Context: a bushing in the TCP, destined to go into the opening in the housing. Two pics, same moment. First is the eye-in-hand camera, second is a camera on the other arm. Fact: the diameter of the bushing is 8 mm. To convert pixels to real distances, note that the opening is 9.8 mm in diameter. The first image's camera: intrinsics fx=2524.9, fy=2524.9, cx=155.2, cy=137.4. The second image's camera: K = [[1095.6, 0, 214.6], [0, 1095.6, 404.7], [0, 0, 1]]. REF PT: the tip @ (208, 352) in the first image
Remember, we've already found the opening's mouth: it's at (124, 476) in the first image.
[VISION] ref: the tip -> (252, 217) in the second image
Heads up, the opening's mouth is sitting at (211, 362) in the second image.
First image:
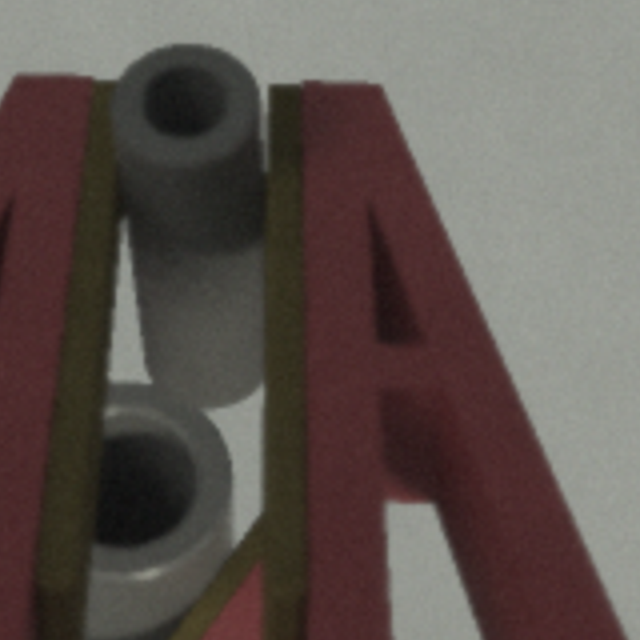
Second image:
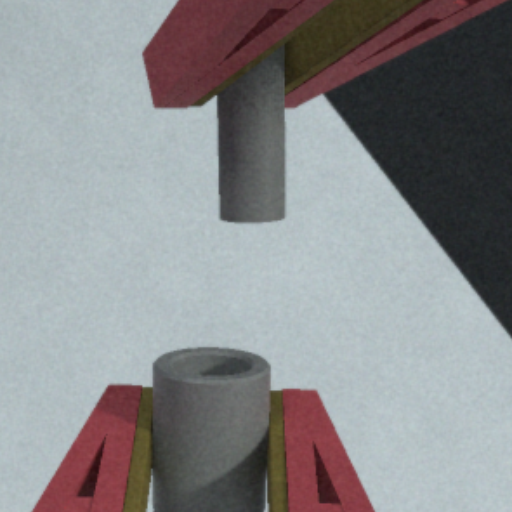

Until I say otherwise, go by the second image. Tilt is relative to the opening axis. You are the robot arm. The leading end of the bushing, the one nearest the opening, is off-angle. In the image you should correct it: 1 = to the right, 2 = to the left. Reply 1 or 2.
2
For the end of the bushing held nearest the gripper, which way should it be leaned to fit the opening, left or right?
right
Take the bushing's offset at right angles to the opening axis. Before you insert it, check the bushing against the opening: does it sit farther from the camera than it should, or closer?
Farther
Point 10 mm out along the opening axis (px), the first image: (116, 411)
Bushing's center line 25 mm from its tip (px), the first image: (187, 120)
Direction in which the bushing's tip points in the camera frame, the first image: [0.06, 0.56, 0.82]
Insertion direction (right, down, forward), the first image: [0.04, 0.53, 0.84]
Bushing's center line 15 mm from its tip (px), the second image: (250, 89)
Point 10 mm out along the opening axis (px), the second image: (213, 283)
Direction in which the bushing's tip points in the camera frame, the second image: [0.02, 0.95, 0.31]
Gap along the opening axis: 17 mm
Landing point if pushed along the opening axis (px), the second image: (248, 354)
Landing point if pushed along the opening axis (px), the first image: (213, 471)
